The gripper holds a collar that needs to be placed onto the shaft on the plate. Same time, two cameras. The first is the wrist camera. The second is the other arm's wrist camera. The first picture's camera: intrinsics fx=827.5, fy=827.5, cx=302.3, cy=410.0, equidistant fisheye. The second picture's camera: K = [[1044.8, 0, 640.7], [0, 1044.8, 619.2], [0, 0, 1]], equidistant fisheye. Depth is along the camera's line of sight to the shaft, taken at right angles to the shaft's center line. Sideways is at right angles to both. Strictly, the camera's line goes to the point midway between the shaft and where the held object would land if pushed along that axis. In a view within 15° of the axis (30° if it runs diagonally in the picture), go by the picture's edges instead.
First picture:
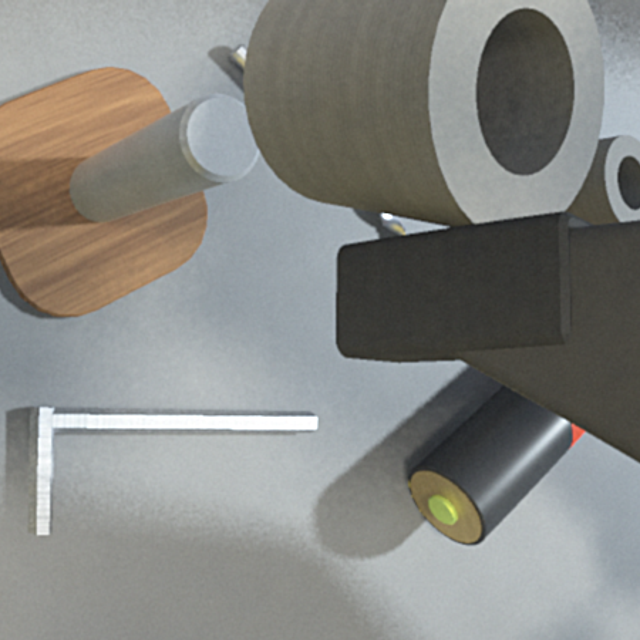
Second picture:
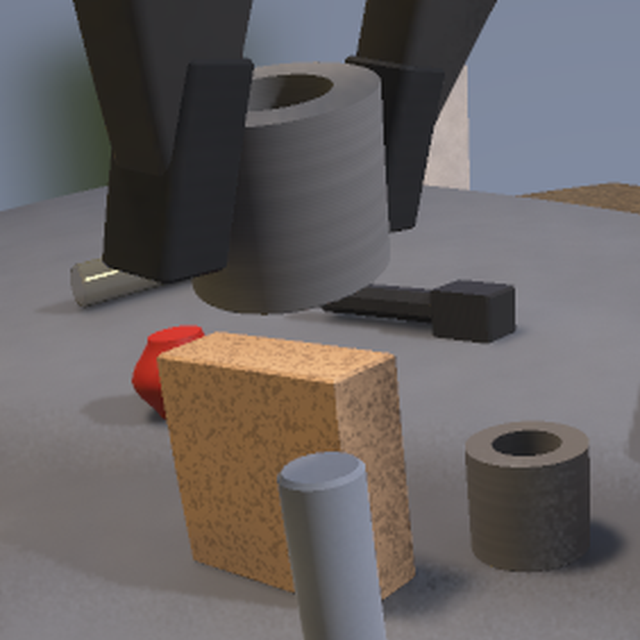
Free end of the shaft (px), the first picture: (223, 136)
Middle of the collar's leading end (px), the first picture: (342, 83)
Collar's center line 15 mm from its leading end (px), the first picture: (465, 88)
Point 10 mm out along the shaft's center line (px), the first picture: (267, 118)
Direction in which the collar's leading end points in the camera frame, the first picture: [-0.64, -0.30, 0.71]
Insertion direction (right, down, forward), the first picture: [-0.56, -0.08, 0.82]
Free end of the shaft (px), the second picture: (320, 466)
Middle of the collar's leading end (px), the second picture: (291, 266)
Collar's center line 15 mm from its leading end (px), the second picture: (277, 146)
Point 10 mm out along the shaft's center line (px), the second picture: (311, 390)
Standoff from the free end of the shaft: 0.0251 m
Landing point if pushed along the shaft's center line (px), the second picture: (313, 465)
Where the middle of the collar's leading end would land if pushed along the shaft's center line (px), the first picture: (215, 134)
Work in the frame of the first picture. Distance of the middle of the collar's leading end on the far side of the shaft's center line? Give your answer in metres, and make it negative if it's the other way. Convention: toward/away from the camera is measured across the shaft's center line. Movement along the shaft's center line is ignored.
-0.0009
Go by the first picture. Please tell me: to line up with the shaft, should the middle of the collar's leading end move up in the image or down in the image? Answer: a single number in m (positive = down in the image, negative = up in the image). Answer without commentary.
0.0006
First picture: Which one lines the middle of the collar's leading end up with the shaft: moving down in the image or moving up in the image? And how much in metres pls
0.0006 m down
